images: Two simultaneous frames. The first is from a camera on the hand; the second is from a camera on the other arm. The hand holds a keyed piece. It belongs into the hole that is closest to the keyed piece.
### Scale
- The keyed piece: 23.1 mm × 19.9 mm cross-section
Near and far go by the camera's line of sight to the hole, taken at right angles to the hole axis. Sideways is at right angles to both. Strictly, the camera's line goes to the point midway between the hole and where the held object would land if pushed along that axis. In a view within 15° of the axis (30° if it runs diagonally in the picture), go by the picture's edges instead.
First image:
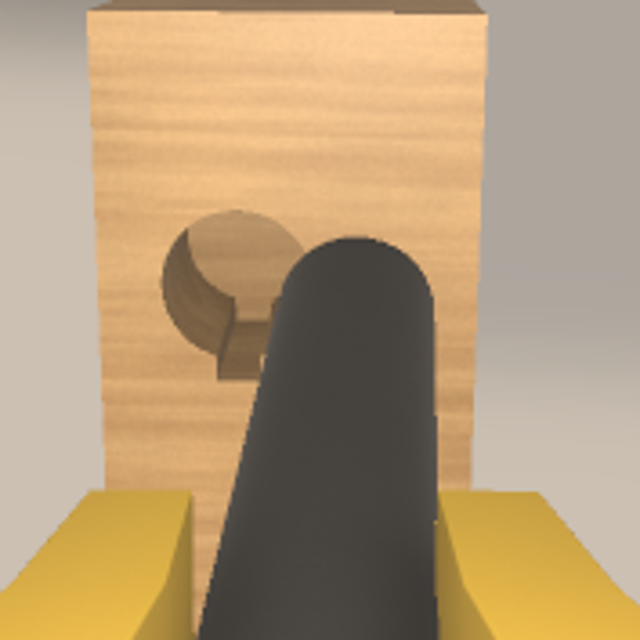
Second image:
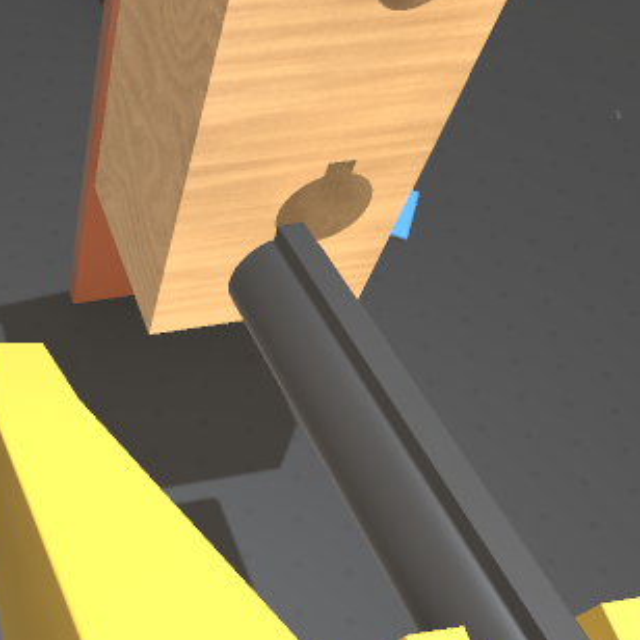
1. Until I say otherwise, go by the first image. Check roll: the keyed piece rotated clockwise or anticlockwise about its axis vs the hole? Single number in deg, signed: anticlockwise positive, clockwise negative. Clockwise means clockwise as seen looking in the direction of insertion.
0.0
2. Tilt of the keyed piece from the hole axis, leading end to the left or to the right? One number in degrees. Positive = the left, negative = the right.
-1.8
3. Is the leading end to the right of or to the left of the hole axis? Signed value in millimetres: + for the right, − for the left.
16.2
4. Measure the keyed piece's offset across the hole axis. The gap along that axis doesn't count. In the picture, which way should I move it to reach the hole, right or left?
left
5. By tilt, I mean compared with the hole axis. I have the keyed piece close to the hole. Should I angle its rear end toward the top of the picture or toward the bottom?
Top
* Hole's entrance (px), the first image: [237, 285]
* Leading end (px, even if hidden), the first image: [356, 310]
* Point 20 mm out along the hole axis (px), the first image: [225, 321]
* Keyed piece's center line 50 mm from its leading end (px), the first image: [338, 476]
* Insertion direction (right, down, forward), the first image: [0.01, -0.32, 0.95]
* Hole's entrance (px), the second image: [323, 209]
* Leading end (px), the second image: [274, 271]
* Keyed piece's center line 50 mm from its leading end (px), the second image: [401, 476]
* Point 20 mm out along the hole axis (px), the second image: [363, 281]
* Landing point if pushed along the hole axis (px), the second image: [249, 220]
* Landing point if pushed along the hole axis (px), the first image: [357, 285]
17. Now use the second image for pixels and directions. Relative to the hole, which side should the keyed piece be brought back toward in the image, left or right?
Right
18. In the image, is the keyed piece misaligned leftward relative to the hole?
Yes
